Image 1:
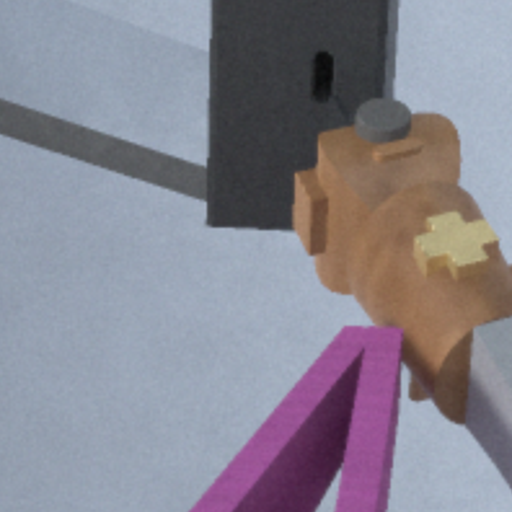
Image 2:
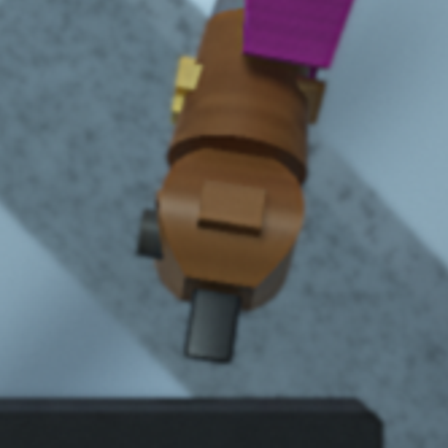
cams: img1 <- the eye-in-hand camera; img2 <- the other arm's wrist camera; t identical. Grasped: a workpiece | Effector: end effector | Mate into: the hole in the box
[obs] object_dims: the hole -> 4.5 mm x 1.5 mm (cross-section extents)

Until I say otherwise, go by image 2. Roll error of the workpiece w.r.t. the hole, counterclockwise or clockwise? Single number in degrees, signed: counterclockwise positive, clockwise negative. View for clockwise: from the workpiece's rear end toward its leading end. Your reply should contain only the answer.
1

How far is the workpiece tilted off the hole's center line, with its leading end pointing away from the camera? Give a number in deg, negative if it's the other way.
-27
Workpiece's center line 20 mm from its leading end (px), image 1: (431, 275)

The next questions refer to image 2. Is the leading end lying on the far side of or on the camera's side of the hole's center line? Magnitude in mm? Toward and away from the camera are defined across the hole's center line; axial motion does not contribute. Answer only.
1 mm to the far side
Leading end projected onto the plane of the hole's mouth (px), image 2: (207, 399)

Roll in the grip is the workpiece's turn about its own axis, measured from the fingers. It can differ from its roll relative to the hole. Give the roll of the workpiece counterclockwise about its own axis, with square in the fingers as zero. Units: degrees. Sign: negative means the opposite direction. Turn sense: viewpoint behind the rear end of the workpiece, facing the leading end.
-1
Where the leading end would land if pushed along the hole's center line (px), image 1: (337, 97)
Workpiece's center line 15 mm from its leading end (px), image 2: (233, 190)
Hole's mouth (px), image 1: (323, 78)
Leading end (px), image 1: (333, 115)
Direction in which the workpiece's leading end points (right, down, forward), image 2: [-0.15, 0.92, -0.37]
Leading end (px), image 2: (207, 359)
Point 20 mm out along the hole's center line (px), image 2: (187, 142)
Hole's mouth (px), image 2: (187, 401)

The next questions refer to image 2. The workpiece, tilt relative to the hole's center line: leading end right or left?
Left

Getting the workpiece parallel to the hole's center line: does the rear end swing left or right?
Left

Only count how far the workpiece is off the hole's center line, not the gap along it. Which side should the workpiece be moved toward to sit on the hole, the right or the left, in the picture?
left
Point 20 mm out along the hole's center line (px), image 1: (289, 202)

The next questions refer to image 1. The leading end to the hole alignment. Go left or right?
Left
